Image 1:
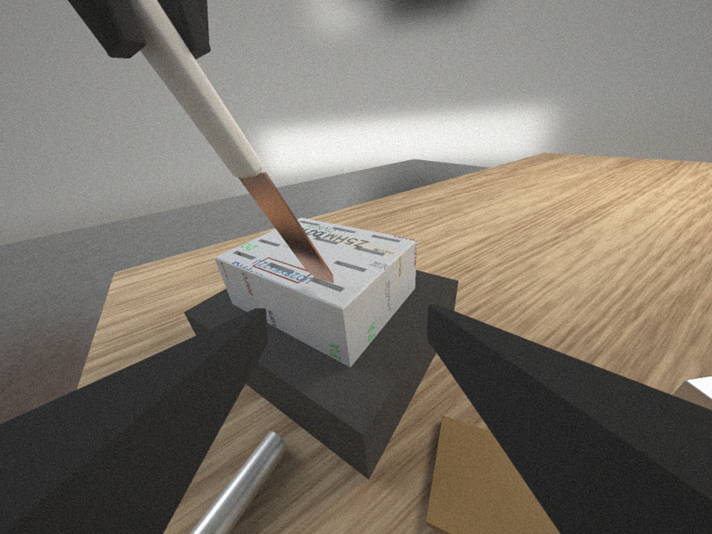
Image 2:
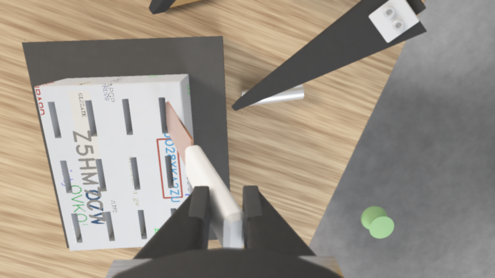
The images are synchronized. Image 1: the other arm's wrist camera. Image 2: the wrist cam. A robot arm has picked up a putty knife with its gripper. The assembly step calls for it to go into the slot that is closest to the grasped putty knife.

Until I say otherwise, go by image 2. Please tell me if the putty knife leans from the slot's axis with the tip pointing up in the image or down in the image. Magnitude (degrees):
up, 7 degrees
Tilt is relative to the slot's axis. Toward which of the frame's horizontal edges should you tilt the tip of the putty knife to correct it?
Toward the bottom edge
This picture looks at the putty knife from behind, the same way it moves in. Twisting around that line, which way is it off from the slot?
Clockwise.
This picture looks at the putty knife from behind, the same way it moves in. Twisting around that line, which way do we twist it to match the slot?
Counterclockwise.
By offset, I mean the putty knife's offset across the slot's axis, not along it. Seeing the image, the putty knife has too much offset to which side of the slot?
The right
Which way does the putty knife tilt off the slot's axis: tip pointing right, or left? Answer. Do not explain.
left
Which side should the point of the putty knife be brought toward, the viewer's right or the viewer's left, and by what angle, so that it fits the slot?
The viewer's right, 20°
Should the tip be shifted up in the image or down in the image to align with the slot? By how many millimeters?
down, 3 mm
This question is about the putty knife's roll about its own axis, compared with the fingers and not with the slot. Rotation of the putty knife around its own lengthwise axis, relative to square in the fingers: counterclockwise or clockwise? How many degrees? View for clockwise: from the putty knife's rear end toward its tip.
clockwise, 1 degree
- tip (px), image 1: (324, 280)
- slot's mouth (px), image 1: (326, 284)
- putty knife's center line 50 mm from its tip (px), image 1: (279, 215)
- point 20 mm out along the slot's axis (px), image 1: (321, 256)
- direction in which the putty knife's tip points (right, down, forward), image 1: [0.38, 0.68, 0.63]
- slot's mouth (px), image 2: (163, 115)
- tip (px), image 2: (166, 113)
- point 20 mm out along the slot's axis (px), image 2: (157, 122)
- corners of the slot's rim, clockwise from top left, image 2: (158, 97), (164, 97), (168, 133), (162, 133)
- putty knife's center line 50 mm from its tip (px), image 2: (182, 142)
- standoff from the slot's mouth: 6 mm
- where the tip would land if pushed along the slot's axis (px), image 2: (167, 112)
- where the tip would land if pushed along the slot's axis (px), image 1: (325, 287)
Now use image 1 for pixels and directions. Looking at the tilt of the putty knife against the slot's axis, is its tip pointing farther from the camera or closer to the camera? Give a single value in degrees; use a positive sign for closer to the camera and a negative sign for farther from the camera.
-8
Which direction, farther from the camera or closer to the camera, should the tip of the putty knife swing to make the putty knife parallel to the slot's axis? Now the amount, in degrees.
closer, 8 degrees
